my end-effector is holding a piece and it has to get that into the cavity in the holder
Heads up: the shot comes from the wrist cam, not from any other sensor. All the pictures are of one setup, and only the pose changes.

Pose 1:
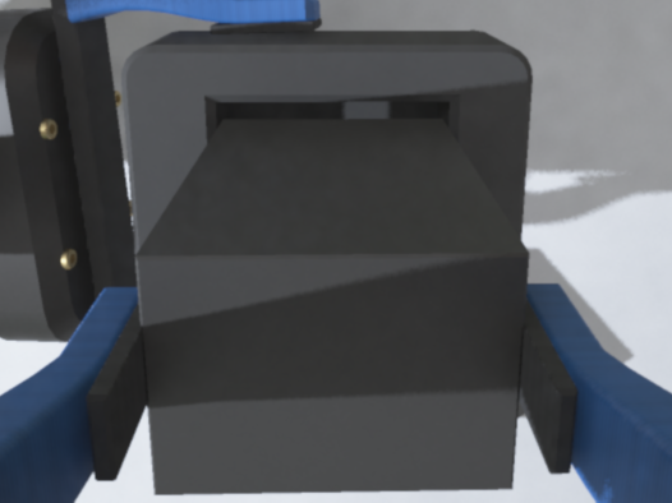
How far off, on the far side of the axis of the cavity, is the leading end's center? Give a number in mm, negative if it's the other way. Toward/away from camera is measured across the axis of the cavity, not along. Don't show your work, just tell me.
0.0
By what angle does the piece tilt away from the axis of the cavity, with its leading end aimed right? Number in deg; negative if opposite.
0
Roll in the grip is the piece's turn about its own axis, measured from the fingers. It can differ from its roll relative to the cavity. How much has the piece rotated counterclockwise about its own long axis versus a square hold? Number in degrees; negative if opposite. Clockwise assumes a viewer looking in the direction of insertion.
0
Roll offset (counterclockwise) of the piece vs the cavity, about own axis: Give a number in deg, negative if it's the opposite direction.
0
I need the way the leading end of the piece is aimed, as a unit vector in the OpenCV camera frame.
[-0.02, -0.24, 0.97]
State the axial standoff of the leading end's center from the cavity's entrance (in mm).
3.5

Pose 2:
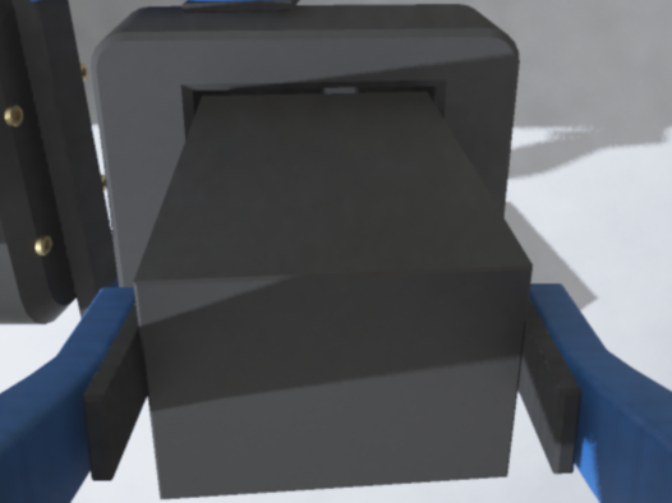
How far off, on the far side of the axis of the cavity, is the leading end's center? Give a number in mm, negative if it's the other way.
-2.5
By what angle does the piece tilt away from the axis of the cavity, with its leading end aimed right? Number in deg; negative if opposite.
0
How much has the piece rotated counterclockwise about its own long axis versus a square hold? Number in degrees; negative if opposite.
0
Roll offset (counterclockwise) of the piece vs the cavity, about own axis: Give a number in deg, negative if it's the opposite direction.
0
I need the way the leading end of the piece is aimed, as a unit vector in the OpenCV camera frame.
[-0.08, -0.35, 0.93]
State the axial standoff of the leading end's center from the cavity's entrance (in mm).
1.4

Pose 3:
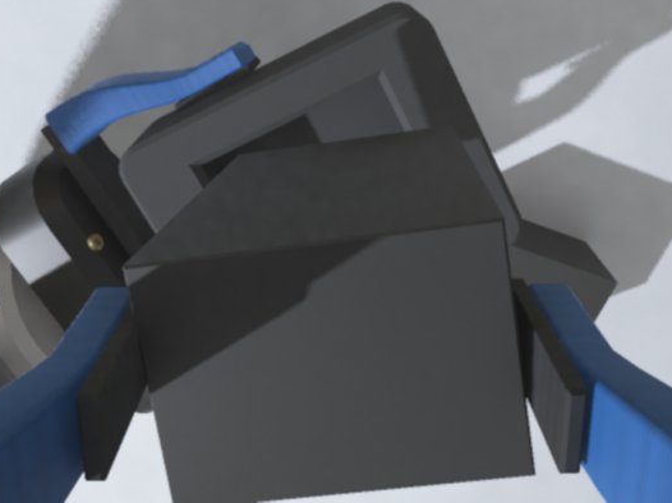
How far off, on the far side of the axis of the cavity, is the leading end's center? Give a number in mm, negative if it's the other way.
-4.2
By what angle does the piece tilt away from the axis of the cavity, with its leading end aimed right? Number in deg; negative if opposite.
5
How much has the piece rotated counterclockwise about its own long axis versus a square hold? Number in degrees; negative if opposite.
9
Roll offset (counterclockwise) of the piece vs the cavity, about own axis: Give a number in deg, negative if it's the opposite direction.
-18
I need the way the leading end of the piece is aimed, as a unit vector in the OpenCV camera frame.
[0.06, -0.15, 0.99]
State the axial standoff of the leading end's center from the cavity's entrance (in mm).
28.6

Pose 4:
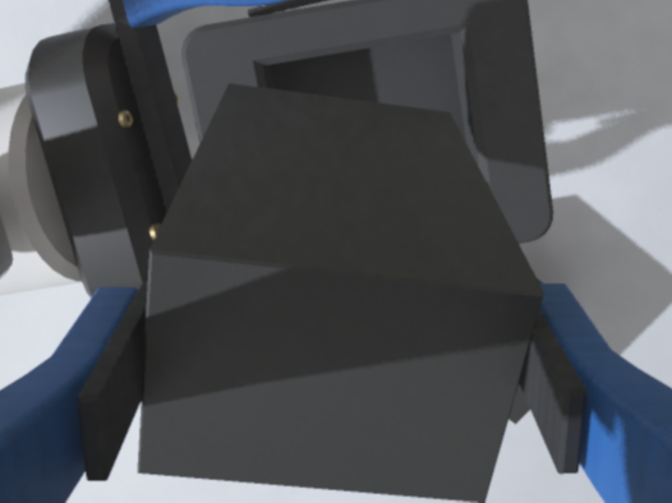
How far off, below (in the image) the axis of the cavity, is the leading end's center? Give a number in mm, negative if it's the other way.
5.2
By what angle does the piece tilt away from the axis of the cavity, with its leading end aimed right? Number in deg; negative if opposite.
-1
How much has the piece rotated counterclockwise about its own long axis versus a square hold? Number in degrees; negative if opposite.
-8
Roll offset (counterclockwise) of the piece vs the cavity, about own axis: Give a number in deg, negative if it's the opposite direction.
-18
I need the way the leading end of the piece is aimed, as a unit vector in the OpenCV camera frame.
[-0.03, -0.33, 0.94]
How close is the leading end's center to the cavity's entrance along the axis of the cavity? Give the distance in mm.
Can't tell exactly from nearly end-on: roughly 27 to 45 mm. A side view would settle it.

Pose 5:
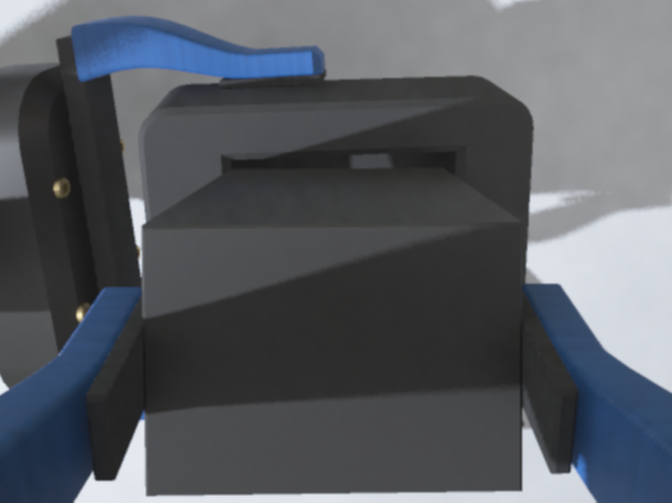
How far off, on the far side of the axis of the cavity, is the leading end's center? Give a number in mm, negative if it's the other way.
-2.2
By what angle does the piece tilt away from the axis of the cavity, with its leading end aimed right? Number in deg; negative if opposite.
2
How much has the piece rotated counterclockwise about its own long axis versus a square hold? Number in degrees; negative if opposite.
0
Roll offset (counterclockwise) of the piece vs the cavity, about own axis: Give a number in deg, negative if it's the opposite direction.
-1
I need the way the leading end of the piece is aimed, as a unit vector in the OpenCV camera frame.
[-0.01, -0.03, 1.00]
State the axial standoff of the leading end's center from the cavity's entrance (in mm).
7.5
